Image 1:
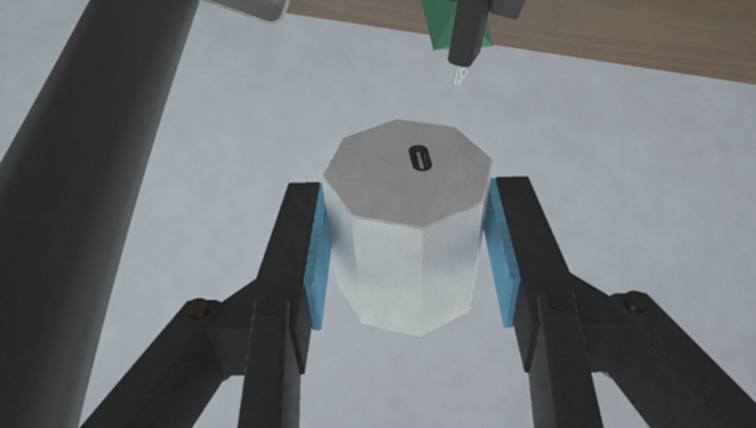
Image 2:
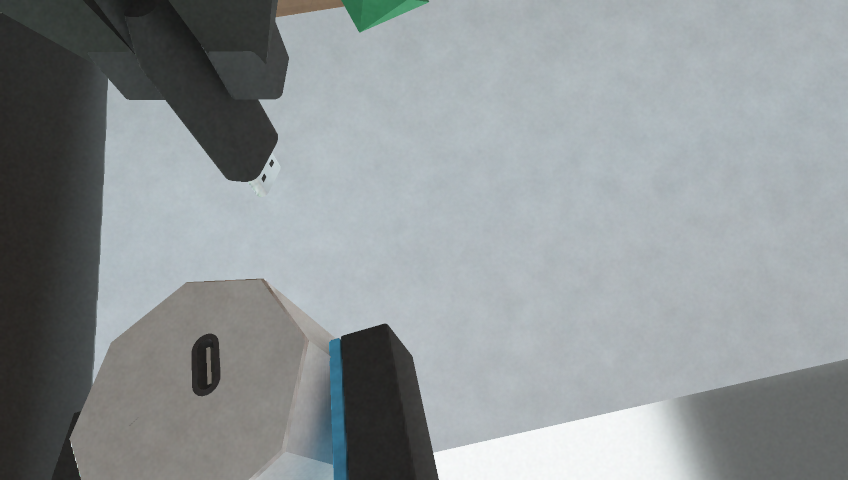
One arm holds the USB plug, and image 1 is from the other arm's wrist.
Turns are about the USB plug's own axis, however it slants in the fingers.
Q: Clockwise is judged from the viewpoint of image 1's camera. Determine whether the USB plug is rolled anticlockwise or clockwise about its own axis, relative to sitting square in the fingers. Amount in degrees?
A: 12 degrees clockwise
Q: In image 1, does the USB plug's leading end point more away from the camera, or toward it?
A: Away
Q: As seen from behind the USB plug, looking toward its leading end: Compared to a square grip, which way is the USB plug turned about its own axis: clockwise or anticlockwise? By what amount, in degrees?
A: 12 degrees clockwise
